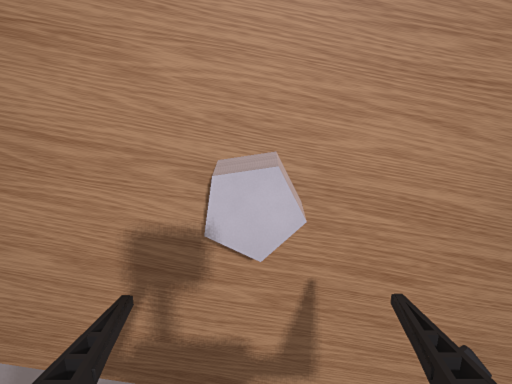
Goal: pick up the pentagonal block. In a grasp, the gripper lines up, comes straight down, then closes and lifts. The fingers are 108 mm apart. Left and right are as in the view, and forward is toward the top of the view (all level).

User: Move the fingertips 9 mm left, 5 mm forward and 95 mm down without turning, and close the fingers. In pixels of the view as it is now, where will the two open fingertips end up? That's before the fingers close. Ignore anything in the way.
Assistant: [161, 206] and [332, 205]

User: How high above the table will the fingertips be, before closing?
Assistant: 21 mm

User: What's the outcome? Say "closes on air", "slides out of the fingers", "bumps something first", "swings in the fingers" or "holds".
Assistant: holds
